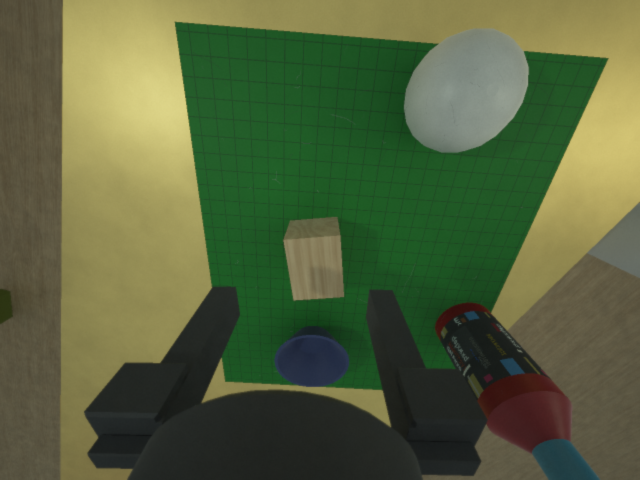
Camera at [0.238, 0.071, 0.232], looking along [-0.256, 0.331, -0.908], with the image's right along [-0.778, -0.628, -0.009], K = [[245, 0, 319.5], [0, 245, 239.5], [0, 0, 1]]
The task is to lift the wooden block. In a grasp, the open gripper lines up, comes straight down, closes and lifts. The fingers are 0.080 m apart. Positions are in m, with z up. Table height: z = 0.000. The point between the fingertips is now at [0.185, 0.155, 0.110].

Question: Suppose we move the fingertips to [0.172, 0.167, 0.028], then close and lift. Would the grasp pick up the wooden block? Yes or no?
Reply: Yes

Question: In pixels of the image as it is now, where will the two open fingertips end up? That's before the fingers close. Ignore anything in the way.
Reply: [270, 260] and [354, 261]

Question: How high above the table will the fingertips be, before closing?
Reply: 0.028 m
